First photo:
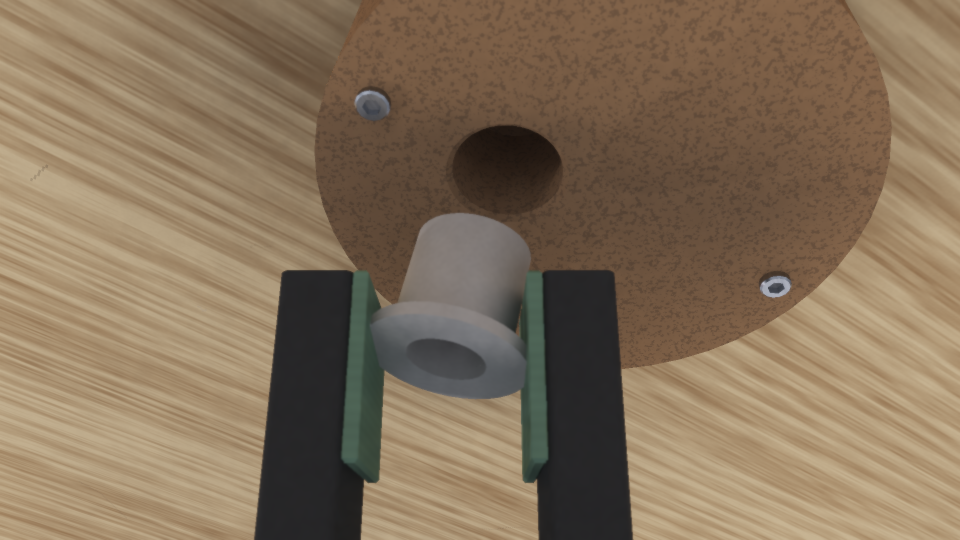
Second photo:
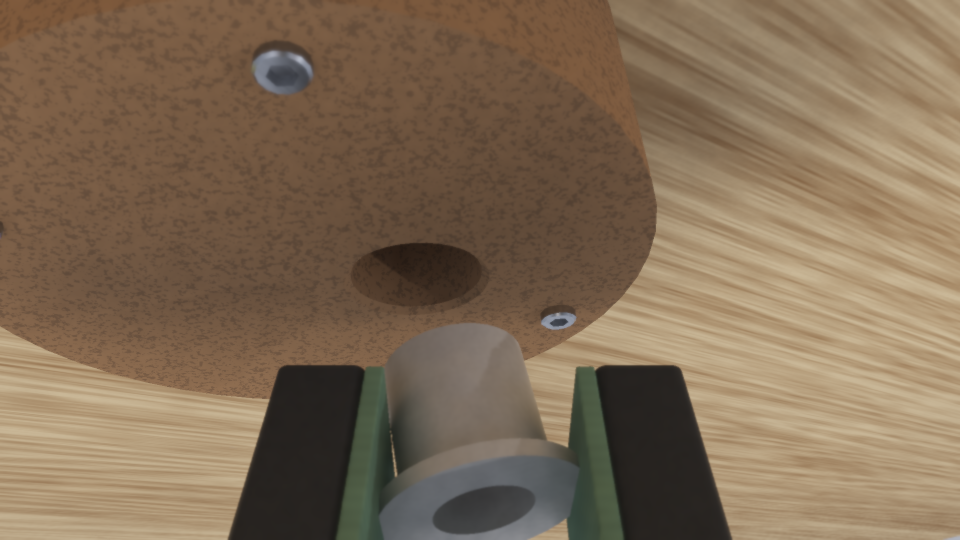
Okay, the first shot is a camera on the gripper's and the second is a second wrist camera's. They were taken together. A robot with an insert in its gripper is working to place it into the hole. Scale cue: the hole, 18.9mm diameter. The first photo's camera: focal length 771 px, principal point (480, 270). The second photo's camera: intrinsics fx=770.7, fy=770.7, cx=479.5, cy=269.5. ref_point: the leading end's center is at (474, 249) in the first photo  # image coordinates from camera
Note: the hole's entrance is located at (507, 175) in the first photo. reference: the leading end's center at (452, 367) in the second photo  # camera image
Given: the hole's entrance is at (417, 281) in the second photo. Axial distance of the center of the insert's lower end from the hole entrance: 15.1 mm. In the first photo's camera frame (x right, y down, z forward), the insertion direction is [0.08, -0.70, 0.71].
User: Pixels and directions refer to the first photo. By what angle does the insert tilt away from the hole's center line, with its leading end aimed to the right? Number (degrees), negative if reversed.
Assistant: 6
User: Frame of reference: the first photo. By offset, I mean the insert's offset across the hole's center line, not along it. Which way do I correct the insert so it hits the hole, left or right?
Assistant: right
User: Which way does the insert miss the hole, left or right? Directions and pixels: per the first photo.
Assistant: left
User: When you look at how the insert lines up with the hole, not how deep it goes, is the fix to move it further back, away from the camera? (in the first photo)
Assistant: No
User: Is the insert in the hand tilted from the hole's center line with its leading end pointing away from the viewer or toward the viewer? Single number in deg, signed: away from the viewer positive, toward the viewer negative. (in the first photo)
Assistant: -11
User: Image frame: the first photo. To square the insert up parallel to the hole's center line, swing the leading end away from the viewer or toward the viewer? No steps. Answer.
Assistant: away
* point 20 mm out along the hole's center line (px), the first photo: (499, 256)
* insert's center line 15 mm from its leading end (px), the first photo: (453, 330)
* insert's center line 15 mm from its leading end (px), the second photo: (475, 471)
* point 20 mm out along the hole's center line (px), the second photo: (423, 414)
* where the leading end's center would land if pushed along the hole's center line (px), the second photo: (446, 267)
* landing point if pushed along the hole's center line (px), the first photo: (481, 190)
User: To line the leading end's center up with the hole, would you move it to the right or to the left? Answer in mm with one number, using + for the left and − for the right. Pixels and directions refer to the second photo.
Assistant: 4.2
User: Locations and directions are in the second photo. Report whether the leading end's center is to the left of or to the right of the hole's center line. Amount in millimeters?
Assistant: right, 4.2 mm
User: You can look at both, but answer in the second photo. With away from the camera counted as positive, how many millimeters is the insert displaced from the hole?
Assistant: -3.6 mm
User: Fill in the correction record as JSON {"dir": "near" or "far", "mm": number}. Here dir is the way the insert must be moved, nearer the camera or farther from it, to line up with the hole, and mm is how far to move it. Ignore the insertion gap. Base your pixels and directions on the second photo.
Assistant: {"dir": "far", "mm": 3.6}
